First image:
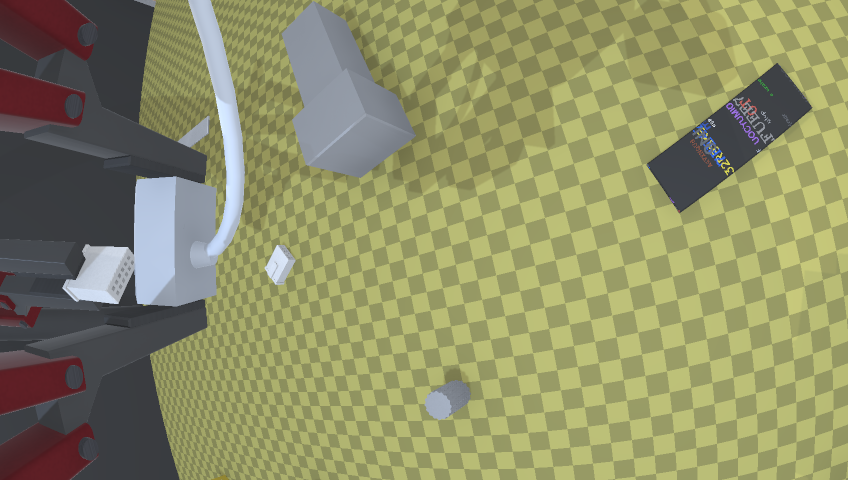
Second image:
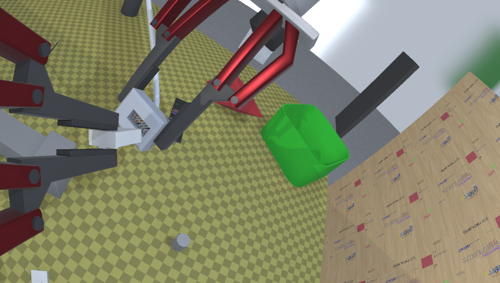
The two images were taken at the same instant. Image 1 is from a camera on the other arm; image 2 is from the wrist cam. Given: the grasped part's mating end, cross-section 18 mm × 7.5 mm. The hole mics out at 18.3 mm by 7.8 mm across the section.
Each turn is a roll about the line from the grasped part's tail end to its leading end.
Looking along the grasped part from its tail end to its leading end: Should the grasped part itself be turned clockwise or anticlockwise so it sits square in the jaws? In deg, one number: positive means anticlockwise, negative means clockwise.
3

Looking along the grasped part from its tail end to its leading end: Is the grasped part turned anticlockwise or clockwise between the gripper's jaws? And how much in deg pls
3 degrees clockwise

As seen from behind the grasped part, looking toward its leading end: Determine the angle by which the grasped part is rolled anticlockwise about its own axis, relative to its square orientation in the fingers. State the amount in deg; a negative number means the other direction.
-3
